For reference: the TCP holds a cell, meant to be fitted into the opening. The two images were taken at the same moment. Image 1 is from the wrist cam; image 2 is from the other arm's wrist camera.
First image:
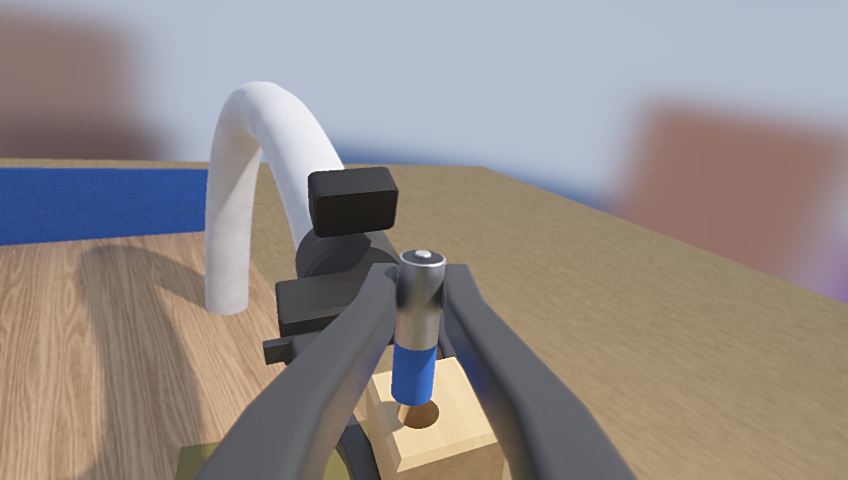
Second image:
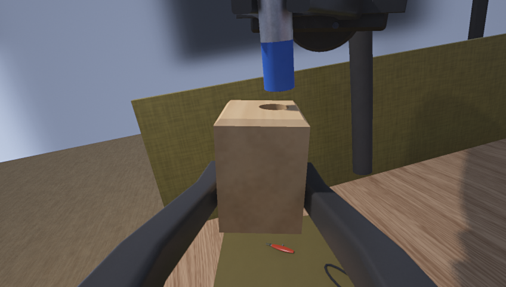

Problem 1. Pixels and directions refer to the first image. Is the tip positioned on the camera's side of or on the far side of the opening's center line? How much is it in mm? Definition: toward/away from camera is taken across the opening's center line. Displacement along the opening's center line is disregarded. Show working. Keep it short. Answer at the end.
The first image: tip at (411, 393), opening at (418, 412)
The second image: tip at (279, 88), opening at (273, 106)
Let g be the gap along the axis, d the offset away from the first image's camera, and s the offset to the right in the first image
s ≈ -2.4 mm
In the first image it looks 6.1 mm out along the axis: 0.7 g + 0.71 d + 0.01 s = 6.1
In the second image it looks 8.7 mm out along the axis: 0.98 g - 0.2 d + 0.06 s = 8.7
Solving: g = 9.0 mm, d = -0.2 mm
Answer: 0.2 mm to the camera's side
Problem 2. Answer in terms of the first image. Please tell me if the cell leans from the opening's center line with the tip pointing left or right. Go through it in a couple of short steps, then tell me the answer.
Tip at (411, 393)
50 mm back along its center line: (422, 256)
If it were straight, that would be at (411, 263)
The difference has a component of 11.0 px right
At about 3.3 px/mm, that's 11.0 / 3.3 = 3.3 mm
Its back end leans asin(3.3 / 50) = 4° that way, so its tip points left
Answer: Left
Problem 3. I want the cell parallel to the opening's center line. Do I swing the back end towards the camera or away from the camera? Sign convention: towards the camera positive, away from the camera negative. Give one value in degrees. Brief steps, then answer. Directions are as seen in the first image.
If it were straight, the cell would be seen about 47° from end-on
It's seen about 53° from end-on
Its back end leans 53 - 47 = 6° away from the camera, so its tip points towards the camera
Answer: 6
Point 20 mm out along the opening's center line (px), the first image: (418, 367)
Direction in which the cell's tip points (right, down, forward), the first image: [-0.08, 0.95, 0.31]
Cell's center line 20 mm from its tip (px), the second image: (276, 43)
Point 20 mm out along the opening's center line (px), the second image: (275, 64)
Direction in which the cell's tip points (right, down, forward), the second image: [0.10, 0.90, 0.43]
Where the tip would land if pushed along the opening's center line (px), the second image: (278, 107)
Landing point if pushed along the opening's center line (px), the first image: (411, 412)
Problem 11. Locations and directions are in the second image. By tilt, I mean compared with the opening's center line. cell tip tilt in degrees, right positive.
5
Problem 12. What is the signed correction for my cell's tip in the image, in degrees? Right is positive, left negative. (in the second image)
-5°
